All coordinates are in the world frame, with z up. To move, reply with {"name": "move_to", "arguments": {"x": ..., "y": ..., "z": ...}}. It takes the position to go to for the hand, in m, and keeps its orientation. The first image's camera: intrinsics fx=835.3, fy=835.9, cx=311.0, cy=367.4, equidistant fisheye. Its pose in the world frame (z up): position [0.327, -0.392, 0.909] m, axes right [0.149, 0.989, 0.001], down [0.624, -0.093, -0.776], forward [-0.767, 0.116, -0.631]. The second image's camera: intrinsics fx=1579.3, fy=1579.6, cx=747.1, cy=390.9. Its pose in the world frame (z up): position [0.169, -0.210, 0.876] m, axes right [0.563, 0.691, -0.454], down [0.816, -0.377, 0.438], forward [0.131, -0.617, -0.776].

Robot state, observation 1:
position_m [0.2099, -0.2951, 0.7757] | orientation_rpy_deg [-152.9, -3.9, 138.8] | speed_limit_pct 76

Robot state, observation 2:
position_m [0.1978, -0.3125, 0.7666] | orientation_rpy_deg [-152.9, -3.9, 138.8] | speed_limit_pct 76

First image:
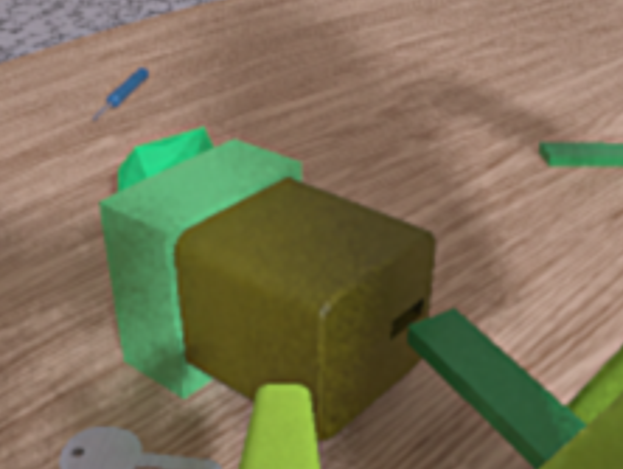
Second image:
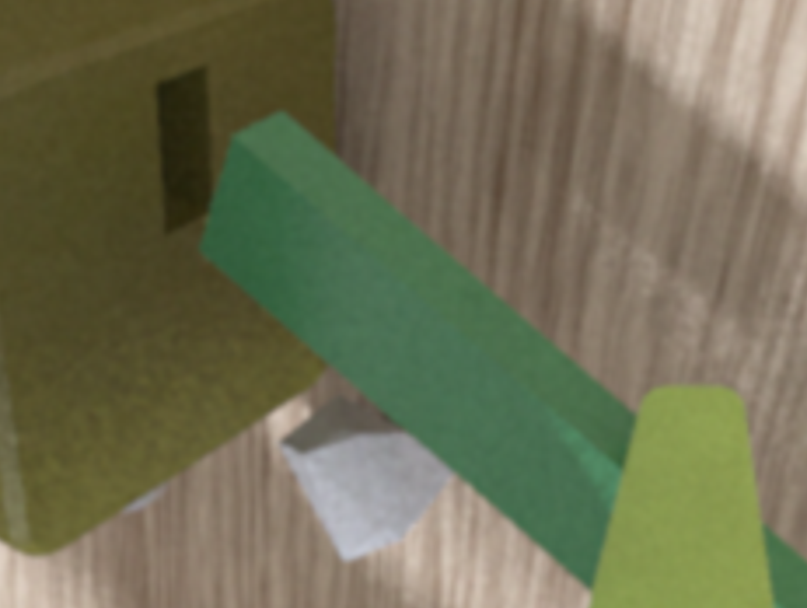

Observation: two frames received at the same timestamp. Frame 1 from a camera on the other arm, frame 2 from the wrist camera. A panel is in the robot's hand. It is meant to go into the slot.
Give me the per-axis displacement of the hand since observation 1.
[-0.0121, -0.0174, -0.0091]
